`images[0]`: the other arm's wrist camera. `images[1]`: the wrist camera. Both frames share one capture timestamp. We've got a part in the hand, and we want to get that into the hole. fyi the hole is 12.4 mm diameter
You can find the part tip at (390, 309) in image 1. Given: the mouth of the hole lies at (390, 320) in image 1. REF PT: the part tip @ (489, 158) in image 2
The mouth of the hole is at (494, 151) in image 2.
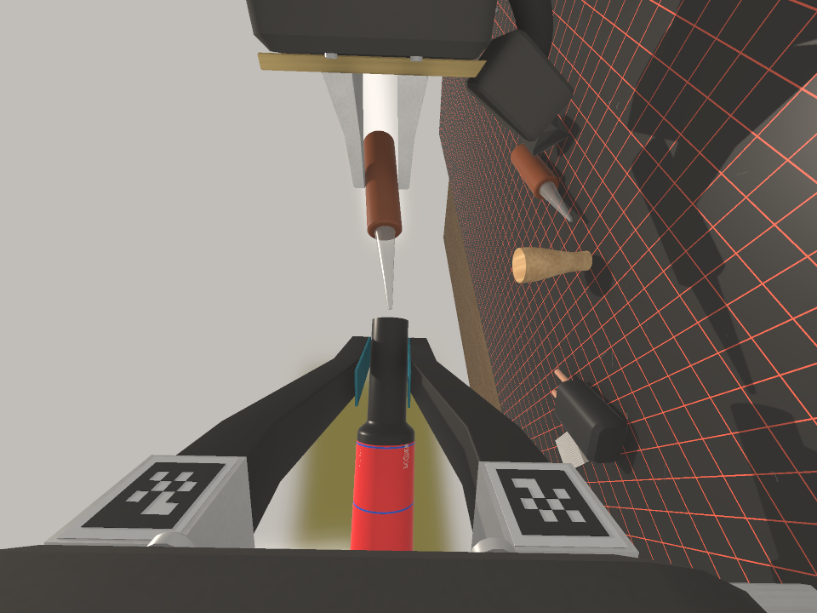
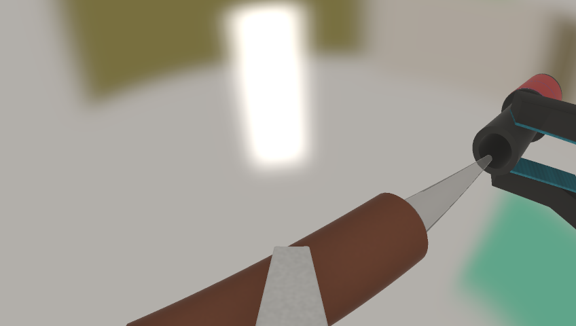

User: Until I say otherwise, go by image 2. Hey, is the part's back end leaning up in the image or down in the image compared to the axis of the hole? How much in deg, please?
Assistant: 6° down
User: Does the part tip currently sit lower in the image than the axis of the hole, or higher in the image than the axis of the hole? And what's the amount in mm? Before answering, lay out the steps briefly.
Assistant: Tip at (489, 158), hole at (494, 151)
Gap along the axis ≈ 5.7 mm
Pushed straight in, it lands at (494, 152)
Its miss has a component of 0.9 px down in the image
Scale that way ≈ 2.71 px/mm
Offset = 0.9 / 2.71 = 0.3 mm
Final answer: 0.3 mm lower
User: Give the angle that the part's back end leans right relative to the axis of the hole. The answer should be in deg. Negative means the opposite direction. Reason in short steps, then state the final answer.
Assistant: Tip at (489, 158)
50 mm back along its center line: (381, 239)
If it were straight, that would be at (406, 239)
The difference has a component of 25.3 px left
At about 4.29 px/mm, that's 25.3 / 4.29 = 5.9 mm
Its back end leans asin(5.9 / 50) = 7° that way, so its tip points right
Final answer: -7
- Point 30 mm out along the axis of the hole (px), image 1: (392, 261)
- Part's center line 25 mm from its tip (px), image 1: (387, 263)
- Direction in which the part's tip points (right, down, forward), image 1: [0.08, 0.94, -0.34]
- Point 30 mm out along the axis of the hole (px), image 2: (459, 188)
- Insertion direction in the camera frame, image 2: [0.78, -0.35, 0.52]
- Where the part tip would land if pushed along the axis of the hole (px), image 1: (389, 320)
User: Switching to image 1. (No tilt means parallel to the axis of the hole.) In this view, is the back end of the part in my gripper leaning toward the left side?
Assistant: Yes
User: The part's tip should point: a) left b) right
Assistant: a
